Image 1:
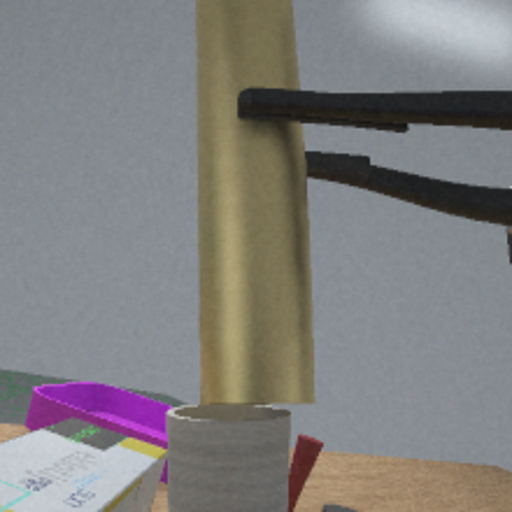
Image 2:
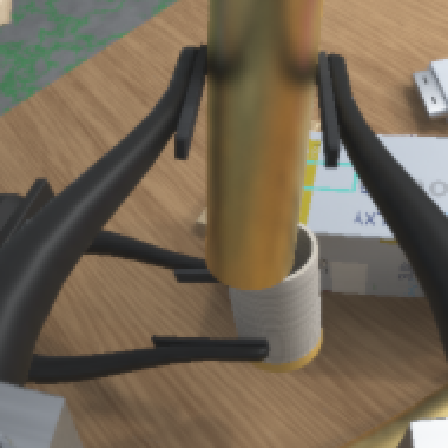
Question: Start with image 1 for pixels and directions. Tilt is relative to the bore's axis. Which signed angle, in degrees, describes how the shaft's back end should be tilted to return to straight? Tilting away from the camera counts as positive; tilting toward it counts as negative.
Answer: -8°
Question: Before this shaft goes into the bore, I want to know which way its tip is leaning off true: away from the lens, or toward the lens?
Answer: Toward the lens
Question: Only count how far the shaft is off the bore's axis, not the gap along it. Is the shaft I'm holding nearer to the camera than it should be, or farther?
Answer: It's nearer than it should be.
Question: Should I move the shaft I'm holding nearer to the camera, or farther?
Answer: I should move it farther.
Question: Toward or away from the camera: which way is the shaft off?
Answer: Toward the camera
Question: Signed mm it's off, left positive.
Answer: -6 mm
